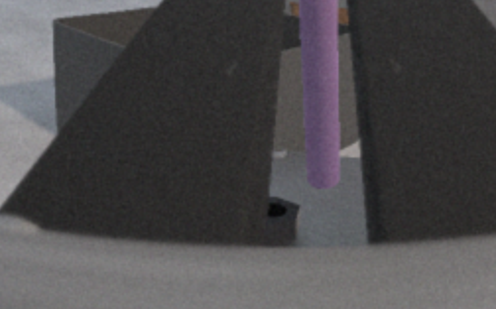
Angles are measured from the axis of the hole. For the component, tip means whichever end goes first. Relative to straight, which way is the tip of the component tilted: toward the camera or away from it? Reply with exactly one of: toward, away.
away
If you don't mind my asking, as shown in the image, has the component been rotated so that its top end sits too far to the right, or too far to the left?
Its top end sits 3° too far to the left.
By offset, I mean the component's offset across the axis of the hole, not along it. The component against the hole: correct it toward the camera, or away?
away
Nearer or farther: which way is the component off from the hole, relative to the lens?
Nearer
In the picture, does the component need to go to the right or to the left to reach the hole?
It needs to go to the left.
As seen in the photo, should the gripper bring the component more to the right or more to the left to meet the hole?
It should bring it more to the left.
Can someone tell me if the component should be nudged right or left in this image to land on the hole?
It should be nudged left.
